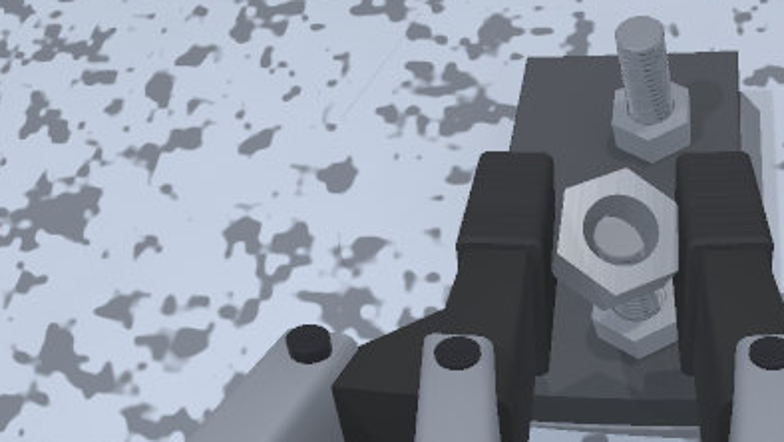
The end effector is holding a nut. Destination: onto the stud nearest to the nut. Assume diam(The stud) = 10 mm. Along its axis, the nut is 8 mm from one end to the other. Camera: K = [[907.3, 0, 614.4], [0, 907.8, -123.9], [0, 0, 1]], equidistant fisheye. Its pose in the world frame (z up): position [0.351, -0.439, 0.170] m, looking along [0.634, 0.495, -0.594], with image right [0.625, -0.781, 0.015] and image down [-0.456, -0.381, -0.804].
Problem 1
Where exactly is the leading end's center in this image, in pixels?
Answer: (608, 249)

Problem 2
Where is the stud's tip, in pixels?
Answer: (622, 232)

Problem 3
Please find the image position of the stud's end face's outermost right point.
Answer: (651, 225)

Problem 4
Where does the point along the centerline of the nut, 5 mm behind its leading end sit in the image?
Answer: (615, 238)

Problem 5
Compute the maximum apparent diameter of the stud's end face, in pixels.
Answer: 59 px

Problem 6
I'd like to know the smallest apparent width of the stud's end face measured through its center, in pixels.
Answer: 48 px

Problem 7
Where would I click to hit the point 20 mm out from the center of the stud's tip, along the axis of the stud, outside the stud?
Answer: (606, 162)

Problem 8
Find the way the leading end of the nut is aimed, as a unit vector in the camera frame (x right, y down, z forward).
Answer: [-0.20, 0.66, 0.72]

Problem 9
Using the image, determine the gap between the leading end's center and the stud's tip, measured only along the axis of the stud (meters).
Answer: 0.017 m

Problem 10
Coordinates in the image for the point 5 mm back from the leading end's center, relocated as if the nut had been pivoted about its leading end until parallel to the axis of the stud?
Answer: (603, 231)

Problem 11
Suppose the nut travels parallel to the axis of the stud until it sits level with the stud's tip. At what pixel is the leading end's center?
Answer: (622, 303)

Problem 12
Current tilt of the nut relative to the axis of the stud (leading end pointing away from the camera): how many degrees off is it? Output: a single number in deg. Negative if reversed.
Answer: 16

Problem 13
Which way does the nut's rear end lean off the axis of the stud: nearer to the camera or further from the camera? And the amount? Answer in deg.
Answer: Nearer, 16 degrees

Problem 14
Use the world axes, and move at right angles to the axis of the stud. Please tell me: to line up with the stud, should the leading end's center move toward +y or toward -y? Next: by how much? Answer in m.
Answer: +y, 0.008 m

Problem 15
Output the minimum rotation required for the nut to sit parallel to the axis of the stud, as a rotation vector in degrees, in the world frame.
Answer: [-22, -3, -1]

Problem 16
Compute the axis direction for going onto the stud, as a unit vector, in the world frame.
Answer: [0.08, -0.12, -0.99]

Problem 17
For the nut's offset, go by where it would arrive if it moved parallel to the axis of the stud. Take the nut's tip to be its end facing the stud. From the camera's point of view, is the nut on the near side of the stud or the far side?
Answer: The near side.

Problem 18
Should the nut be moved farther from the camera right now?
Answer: Yes

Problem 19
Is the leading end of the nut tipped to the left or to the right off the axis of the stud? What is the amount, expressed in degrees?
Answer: Left, 16 degrees

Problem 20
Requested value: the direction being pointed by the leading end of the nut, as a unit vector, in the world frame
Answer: [0.03, 0.26, -0.96]
